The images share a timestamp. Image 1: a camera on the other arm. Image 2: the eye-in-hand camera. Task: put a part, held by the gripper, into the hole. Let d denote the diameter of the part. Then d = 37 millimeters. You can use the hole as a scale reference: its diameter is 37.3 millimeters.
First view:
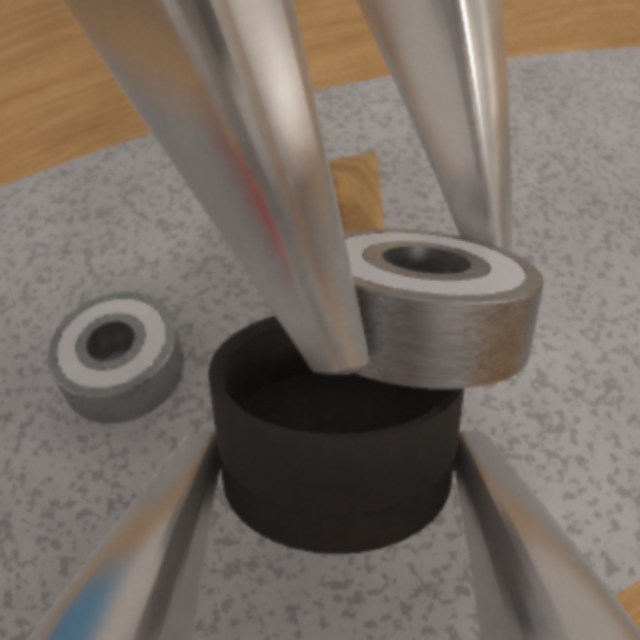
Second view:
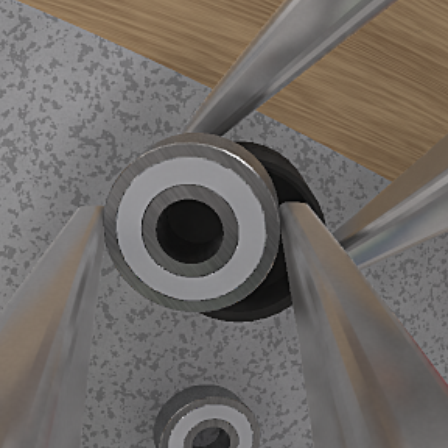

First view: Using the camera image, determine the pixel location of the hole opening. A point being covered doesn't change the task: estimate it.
(337, 362)

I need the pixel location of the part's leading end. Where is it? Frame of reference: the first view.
(418, 334)

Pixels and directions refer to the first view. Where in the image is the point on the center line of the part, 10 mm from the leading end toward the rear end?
(424, 276)

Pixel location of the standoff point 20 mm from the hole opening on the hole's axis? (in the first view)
(337, 245)

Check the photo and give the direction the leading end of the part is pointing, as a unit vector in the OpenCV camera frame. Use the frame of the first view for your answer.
[-0.05, 0.85, 0.53]

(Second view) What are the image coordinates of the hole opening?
(240, 244)

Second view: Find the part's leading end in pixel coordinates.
(197, 213)

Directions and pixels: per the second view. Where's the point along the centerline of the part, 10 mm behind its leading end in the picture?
(191, 227)

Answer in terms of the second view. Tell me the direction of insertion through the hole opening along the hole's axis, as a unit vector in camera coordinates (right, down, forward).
[0.04, -0.28, 0.96]

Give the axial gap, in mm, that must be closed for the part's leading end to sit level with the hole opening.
4.0 mm

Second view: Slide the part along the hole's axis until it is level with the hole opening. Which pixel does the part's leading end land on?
(198, 208)

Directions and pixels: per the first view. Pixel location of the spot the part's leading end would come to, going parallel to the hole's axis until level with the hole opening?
(416, 355)

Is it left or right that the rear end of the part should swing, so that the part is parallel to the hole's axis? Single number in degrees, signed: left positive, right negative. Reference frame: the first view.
3

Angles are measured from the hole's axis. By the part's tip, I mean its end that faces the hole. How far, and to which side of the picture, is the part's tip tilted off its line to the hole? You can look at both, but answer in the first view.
3° to the left

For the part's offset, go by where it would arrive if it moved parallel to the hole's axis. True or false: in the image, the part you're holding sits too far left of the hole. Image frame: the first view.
False

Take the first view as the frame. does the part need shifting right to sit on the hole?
no

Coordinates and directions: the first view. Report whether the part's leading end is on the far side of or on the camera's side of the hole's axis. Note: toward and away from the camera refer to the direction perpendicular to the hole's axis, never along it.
far side

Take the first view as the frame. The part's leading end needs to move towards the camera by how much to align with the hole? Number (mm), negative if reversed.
3.1

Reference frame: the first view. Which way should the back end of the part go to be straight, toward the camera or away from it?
Toward the camera, by 4°.

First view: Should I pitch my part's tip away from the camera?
Yes.
